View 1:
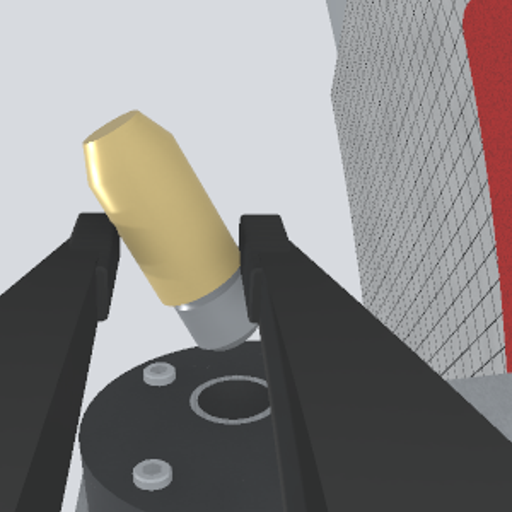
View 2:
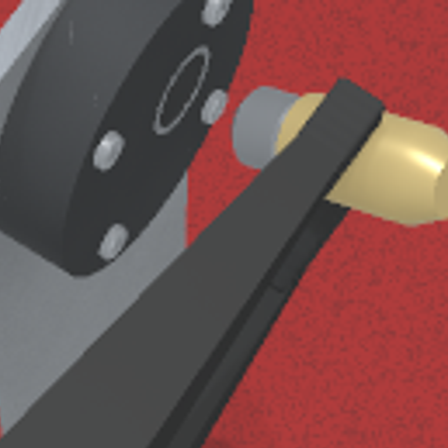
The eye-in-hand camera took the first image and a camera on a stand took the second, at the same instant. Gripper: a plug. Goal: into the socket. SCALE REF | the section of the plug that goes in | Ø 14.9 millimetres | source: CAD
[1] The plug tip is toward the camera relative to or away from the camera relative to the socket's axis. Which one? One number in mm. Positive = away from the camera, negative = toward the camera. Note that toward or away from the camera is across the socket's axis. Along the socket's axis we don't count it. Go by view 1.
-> 1
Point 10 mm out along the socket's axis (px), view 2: [226, 117]
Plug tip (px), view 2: [249, 123]
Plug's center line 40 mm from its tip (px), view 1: [132, 162]
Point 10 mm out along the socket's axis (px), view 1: [234, 356]
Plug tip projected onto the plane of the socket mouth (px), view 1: [236, 394]
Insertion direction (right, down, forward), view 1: [0.10, 0.95, 0.30]
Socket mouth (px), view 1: [235, 398]
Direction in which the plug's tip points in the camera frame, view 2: [-0.75, -0.40, 0.53]
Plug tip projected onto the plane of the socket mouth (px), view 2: [186, 86]
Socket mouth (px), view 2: [182, 90]
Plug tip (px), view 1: [234, 333]
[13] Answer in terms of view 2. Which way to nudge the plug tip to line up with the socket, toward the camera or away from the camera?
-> Toward
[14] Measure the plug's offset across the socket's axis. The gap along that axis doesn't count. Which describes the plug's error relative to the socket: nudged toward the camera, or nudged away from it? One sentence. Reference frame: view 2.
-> It's nudged away from the camera.
